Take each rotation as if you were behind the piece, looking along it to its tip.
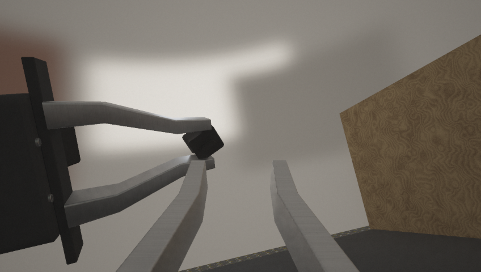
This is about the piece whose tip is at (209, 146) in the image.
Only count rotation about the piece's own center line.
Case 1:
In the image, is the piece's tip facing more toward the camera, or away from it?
toward
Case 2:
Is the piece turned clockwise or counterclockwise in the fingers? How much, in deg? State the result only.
27° clockwise
